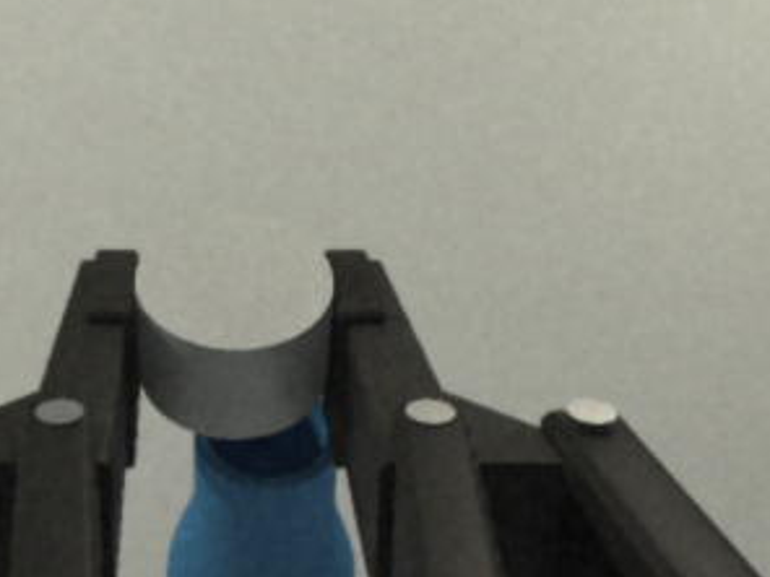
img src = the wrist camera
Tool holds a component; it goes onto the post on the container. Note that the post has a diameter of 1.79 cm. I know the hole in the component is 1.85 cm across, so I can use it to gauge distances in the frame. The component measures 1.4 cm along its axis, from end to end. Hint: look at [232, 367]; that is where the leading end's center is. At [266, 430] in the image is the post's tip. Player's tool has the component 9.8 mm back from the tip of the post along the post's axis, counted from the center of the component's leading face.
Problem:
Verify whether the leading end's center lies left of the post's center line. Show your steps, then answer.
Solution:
Leading end at [232, 367], post at [266, 430]
Gap along the axis ≈ 9.8 mm
Pushed straight on, it lands at [231, 424]
Its miss has a component of 36.2 px left
Scale that way ≈ 8.14 px/mm
Offset = 36.2 / 8.14 = 4.4 mm
=> yes

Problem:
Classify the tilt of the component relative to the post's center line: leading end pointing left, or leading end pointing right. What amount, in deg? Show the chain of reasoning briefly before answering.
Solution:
Leading end at [232, 367]
10 mm back along its center line: [233, 305]
If it were straight, that would be at [233, 305]
The difference has a component of 0.1 px left
At about 8.63 px/mm, that's 0.1 / 8.63 = 0.0 mm
Its tail end leans asin(0.0 / 10) = 0° that way
=> 0 degrees

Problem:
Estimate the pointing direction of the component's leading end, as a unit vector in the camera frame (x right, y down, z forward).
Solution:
[0.00, 0.84, 0.54]

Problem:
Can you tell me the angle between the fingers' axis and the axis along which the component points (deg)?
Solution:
71 degrees

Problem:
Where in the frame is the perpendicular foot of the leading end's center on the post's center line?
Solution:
[269, 373]
